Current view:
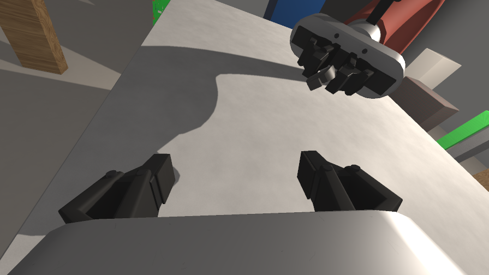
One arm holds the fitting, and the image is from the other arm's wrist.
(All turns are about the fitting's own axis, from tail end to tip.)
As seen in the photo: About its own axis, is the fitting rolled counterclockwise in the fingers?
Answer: No
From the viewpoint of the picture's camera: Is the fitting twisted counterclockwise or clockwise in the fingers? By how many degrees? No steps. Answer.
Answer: Clockwise, 31.4 degrees
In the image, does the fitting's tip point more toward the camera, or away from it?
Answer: Toward
